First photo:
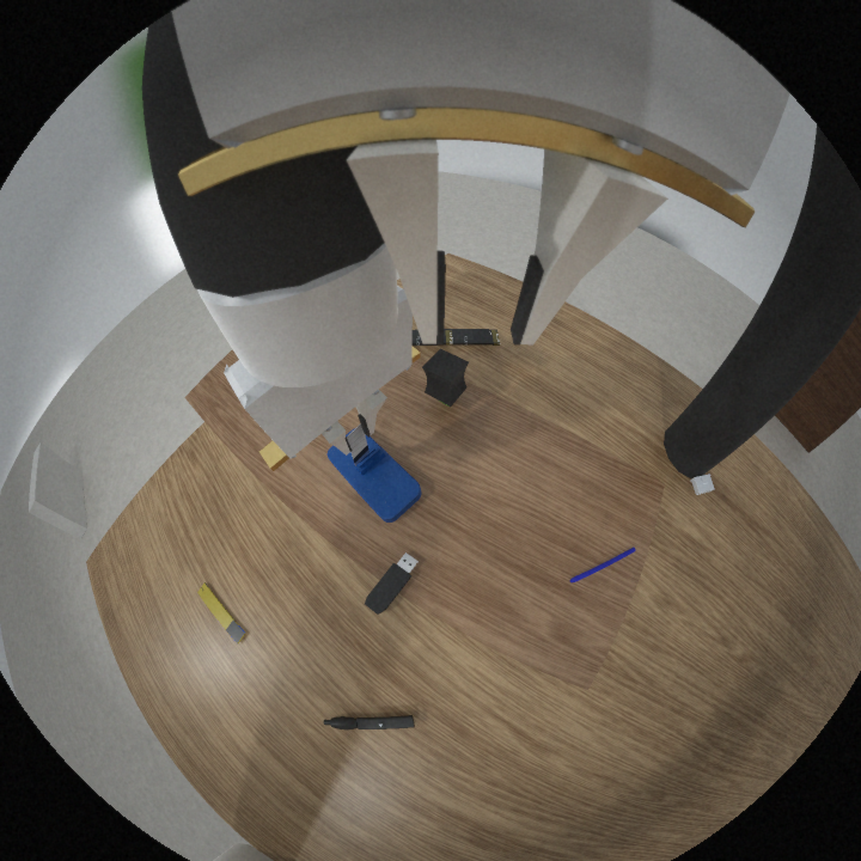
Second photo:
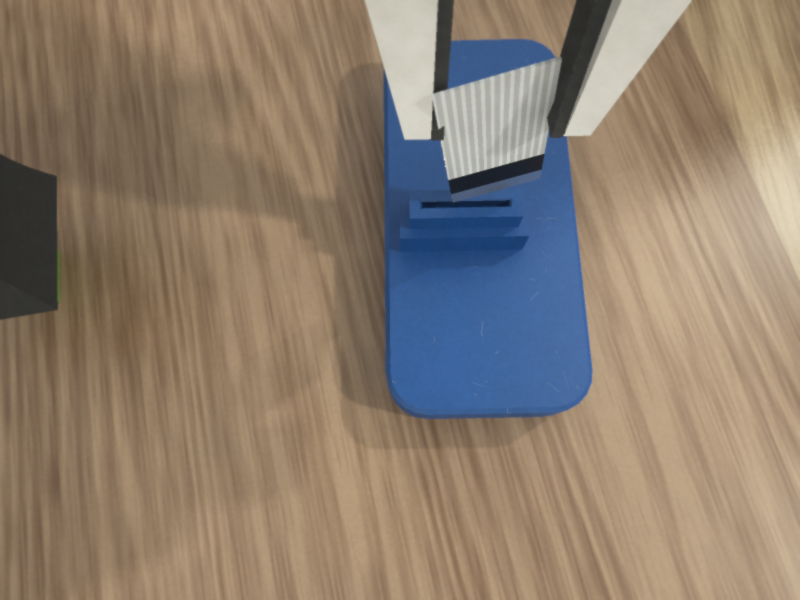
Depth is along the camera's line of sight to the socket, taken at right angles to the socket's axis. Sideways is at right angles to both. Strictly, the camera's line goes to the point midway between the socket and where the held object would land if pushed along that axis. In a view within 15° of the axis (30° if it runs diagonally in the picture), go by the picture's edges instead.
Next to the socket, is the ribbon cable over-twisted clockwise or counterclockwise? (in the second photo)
counterclockwise
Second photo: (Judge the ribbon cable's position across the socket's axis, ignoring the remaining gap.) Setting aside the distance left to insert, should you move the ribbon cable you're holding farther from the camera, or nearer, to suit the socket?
Nearer
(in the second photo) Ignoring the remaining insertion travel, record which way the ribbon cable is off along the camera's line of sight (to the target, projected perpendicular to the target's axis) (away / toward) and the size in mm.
Away, 2.6 mm
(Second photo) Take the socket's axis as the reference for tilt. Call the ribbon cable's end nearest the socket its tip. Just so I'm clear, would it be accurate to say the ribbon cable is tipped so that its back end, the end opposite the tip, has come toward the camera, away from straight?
Yes
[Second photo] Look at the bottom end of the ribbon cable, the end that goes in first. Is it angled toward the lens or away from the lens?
away
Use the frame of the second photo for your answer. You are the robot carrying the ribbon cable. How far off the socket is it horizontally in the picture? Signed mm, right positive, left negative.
+4.8 mm
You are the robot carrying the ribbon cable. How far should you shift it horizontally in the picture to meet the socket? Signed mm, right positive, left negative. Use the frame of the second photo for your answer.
-4.8 mm
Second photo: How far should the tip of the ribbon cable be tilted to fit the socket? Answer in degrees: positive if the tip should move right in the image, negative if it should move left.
-6.8°
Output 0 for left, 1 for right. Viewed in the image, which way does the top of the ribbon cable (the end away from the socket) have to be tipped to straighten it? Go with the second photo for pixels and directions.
1
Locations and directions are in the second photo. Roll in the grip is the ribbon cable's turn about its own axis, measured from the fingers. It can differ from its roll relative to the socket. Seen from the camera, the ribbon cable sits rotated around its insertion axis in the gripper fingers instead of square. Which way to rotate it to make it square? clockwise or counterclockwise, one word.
clockwise
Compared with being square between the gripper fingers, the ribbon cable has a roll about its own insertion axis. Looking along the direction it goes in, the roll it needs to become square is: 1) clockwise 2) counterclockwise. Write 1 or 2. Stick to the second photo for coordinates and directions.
1
